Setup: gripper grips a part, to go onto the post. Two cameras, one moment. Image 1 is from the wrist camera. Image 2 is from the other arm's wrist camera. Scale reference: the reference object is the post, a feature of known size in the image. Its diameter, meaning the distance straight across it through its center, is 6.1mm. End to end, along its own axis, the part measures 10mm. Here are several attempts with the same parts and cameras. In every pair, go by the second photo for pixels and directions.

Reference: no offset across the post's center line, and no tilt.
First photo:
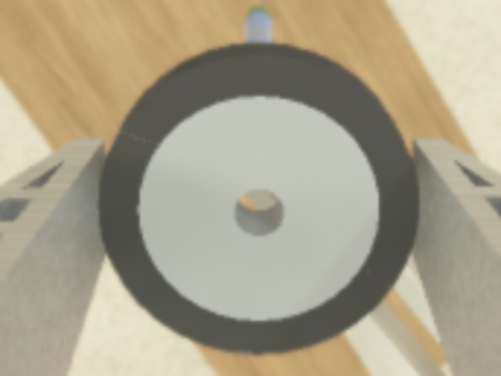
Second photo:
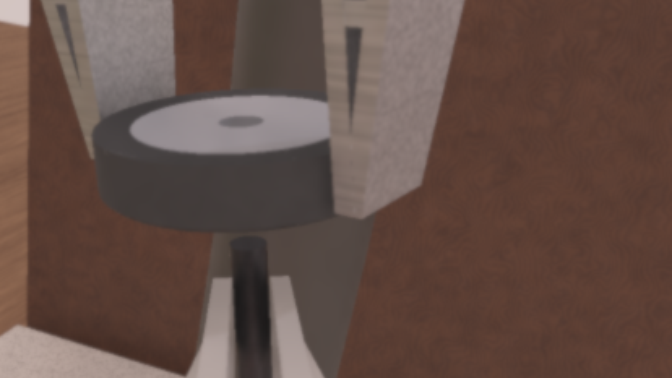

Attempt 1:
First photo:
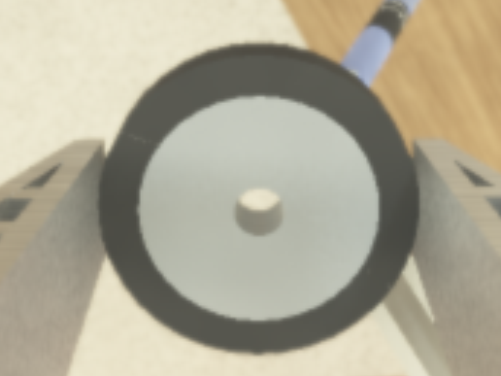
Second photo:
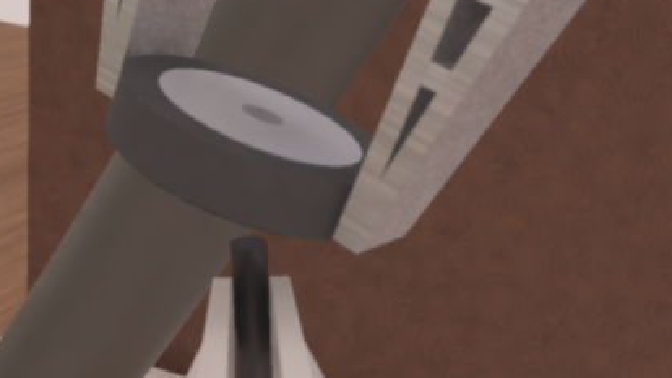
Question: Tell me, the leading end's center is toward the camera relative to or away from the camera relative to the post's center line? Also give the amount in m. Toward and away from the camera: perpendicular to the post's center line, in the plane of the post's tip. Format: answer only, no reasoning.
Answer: 0.0032 m away
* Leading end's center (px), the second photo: (242, 168)
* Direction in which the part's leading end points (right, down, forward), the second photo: [-0.36, 0.85, 0.38]

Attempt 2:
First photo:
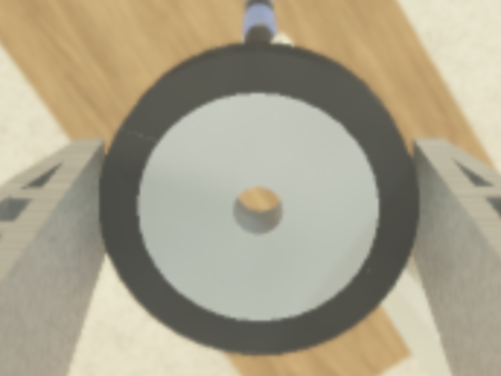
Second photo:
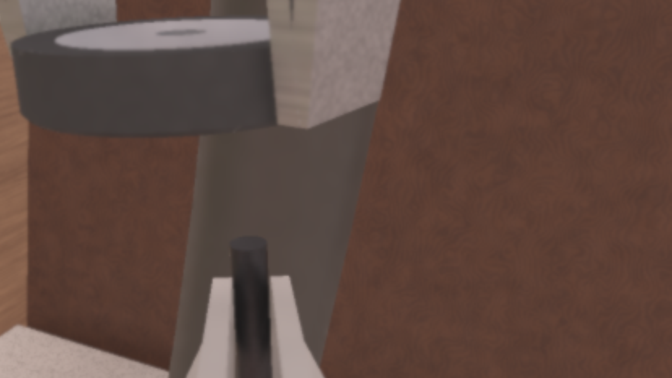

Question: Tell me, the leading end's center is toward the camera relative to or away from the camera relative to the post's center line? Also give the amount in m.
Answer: 0.0086 m toward
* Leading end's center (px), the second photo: (186, 102)
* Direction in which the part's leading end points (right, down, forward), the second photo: [0.04, 0.94, 0.33]

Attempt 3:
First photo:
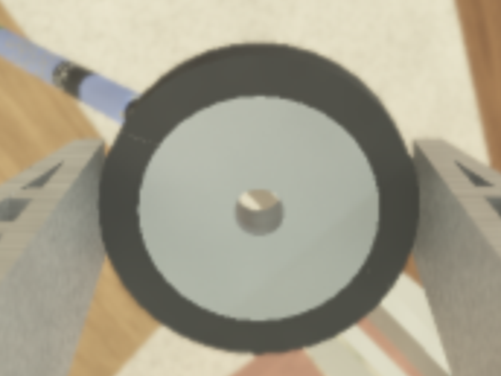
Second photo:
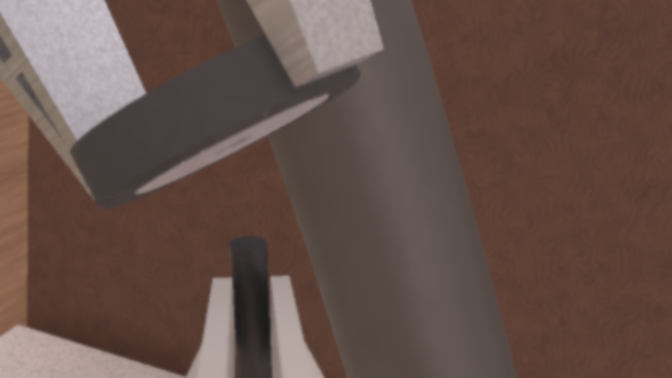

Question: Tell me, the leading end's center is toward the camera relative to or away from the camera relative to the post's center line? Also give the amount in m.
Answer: 0.0003 m toward
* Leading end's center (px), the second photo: (232, 145)
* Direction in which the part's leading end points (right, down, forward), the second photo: [0.45, 0.89, 0.06]
